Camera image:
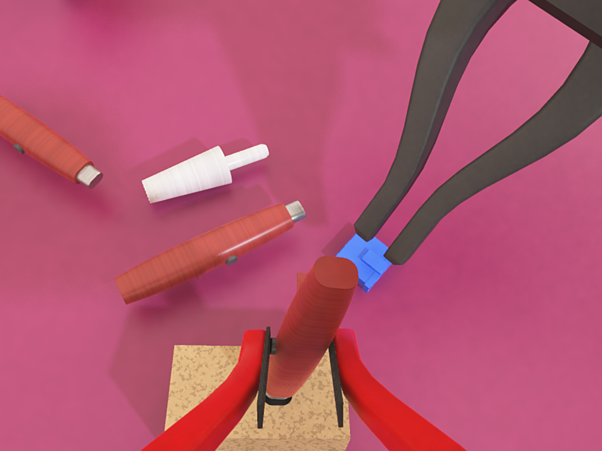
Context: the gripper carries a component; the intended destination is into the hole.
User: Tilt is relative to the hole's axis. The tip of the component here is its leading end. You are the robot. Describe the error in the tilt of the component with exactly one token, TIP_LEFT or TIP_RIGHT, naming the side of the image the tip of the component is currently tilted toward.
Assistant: TIP_LEFT
